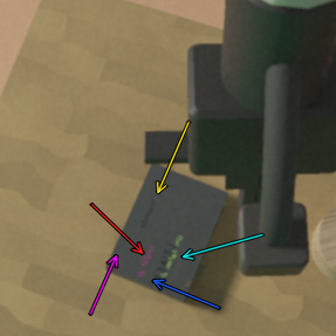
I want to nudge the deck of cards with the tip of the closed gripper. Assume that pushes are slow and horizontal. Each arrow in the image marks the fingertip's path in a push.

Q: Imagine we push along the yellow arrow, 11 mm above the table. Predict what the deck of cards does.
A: It slides, and turns counterclockwise by about 15° (seen from above).
